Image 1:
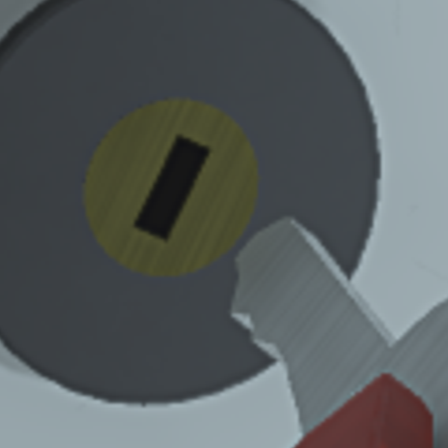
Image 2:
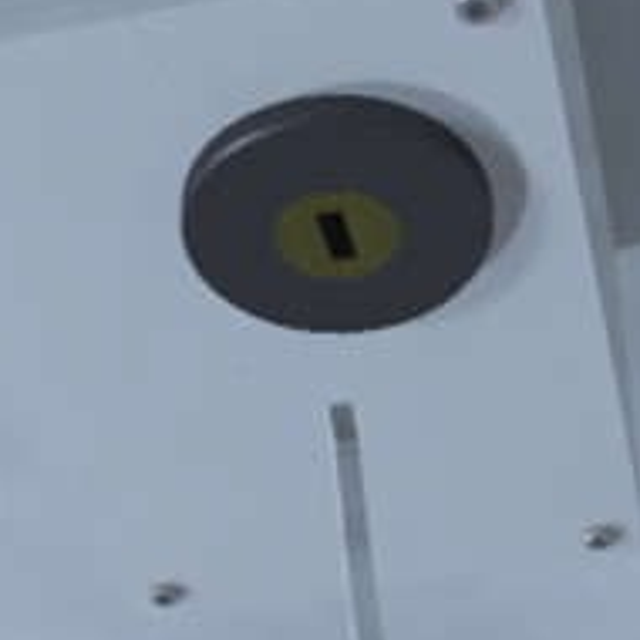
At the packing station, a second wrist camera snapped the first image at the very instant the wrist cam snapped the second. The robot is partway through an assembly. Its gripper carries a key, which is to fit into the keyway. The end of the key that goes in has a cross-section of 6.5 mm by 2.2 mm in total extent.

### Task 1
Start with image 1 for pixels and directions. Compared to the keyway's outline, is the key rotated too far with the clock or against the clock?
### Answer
with
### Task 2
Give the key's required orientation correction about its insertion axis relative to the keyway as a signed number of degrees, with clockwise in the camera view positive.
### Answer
-14°
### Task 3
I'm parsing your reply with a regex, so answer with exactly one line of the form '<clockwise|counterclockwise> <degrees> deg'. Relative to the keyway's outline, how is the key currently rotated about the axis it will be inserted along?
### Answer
clockwise 14 deg
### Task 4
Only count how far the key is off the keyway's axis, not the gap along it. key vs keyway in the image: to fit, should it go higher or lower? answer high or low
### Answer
low
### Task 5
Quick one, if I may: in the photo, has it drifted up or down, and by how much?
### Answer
Up, 0.9 mm
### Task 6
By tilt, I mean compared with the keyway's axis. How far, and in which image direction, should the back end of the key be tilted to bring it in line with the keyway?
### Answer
6° to the right
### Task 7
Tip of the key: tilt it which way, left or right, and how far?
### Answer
6° to the left
